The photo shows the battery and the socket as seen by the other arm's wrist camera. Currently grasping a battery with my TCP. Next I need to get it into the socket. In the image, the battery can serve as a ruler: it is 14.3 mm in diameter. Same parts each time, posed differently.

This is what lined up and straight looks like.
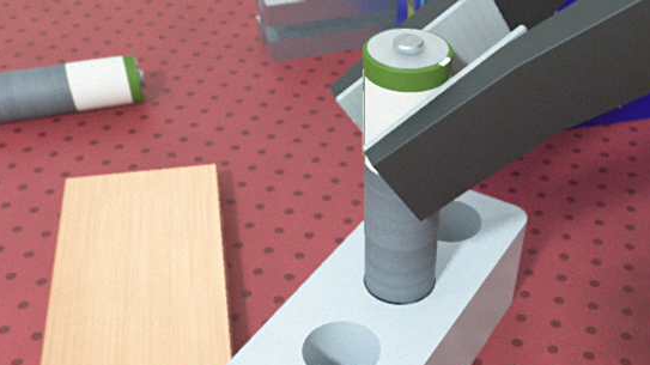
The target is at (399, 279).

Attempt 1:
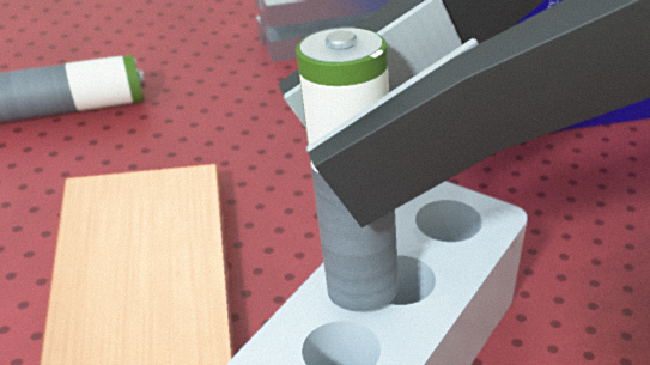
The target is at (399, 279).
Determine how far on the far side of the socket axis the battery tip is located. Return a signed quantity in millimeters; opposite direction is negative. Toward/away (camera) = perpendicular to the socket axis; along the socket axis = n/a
-4.0

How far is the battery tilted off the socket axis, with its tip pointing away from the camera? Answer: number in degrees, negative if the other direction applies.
-5
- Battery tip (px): (363, 289)
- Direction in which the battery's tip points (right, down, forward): [0.04, 0.75, 0.67]

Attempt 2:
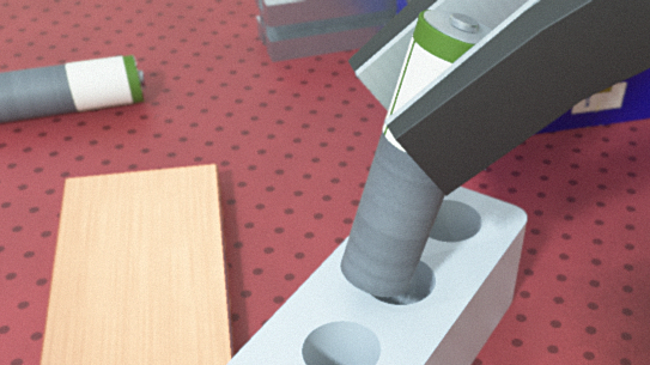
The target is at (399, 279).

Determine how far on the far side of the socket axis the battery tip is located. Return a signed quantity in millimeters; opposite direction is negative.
-4.0

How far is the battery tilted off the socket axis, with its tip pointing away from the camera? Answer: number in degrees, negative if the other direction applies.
-8
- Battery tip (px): (375, 275)
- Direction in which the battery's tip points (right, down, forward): [-0.30, 0.75, 0.59]

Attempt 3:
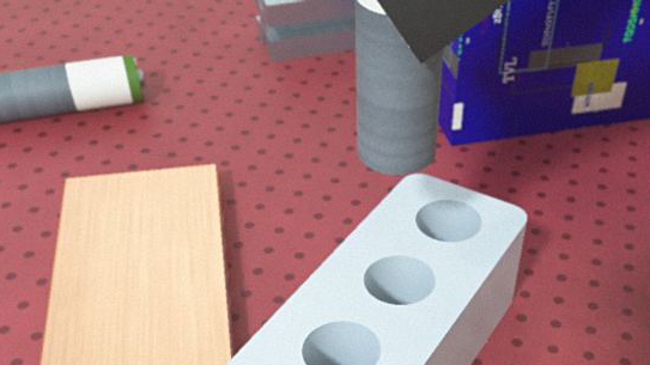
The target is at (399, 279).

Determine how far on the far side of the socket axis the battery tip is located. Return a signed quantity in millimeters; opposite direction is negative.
4.5

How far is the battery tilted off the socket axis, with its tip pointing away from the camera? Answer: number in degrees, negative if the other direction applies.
2
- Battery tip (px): (396, 152)
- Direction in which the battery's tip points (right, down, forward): [-0.03, 0.66, 0.75]

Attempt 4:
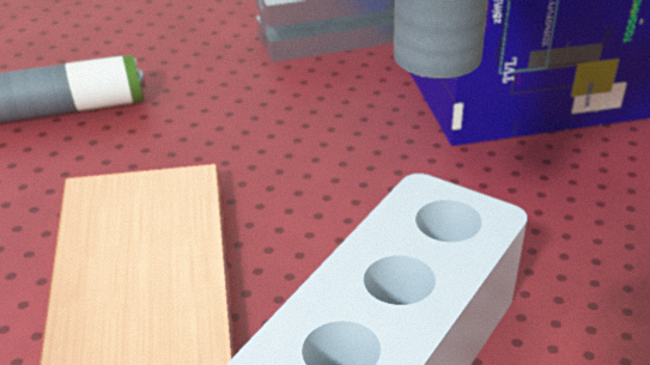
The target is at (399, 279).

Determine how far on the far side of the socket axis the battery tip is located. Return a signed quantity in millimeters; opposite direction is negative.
2.6

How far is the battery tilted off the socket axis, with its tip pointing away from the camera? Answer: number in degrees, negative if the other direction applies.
0
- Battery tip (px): (437, 57)
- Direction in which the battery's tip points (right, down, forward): [-0.03, 0.69, 0.72]

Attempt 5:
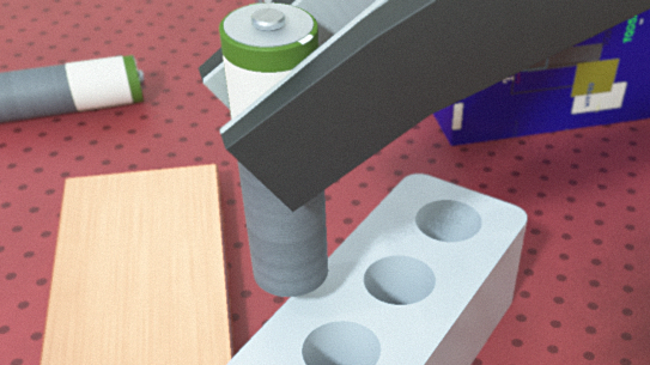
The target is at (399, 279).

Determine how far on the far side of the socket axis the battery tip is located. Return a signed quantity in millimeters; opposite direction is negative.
-4.3

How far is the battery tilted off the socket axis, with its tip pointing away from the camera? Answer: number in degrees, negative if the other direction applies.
1
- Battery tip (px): (291, 271)
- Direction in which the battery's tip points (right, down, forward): [-0.04, 0.67, 0.74]

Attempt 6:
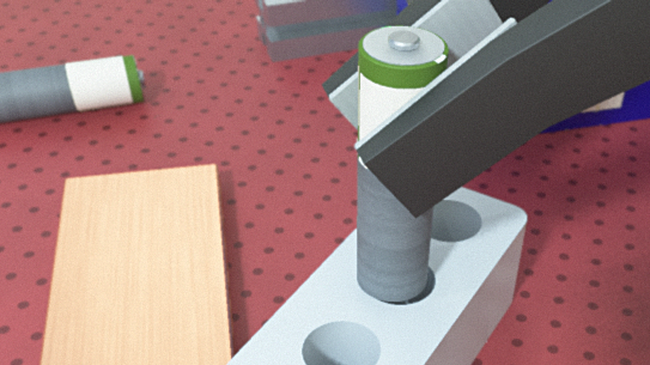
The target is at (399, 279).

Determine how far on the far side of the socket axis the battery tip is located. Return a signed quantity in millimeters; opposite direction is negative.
-0.5

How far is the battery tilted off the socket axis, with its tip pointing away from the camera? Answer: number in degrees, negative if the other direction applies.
-1
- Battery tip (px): (391, 278)
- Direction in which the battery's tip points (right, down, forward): [-0.04, 0.70, 0.72]

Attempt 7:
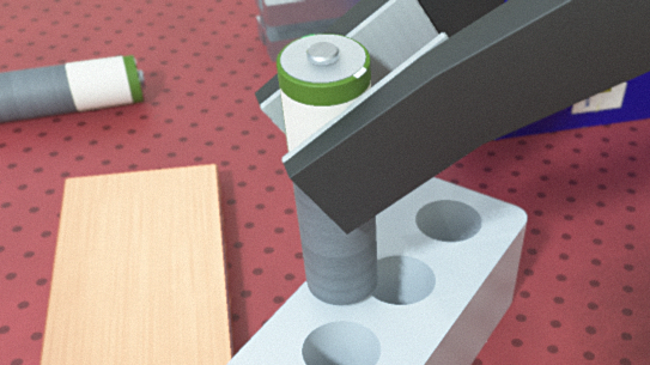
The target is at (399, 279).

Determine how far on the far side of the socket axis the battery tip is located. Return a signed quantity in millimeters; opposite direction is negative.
-1.6

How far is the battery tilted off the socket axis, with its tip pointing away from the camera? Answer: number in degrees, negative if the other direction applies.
4
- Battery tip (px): (342, 279)
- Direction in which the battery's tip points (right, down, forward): [0.00, 0.63, 0.78]
